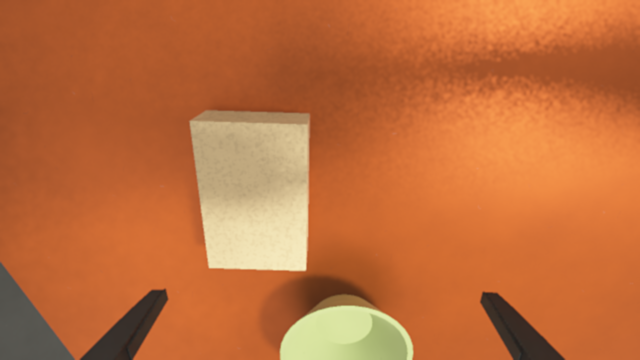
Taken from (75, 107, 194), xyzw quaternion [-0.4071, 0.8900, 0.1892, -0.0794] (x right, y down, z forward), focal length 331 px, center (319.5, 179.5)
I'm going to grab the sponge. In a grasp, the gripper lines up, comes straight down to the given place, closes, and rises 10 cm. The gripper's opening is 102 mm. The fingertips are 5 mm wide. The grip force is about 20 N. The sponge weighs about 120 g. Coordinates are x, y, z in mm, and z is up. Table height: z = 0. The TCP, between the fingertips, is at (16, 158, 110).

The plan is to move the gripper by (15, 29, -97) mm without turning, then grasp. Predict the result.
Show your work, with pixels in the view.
Open fingertips: (188, 188) and (356, 189)
Their height above the table: 13 mm
Way in: clear.
The fingers overlap it by 13 mm from their tips.
Width at the pads: 60 mm
Once gripped, the pads press on it head-on.
Weight: about 120 g
Center of mass: (257, 193), 3 mm horizontally from the middle of where it's gripped
The pads can hold that.
Answer: It's held firmly, and lifts cleanly.

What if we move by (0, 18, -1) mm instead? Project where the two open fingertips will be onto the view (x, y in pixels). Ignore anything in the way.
(135, 319) and (432, 321)

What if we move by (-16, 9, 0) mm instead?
(188, 334) and (482, 337)
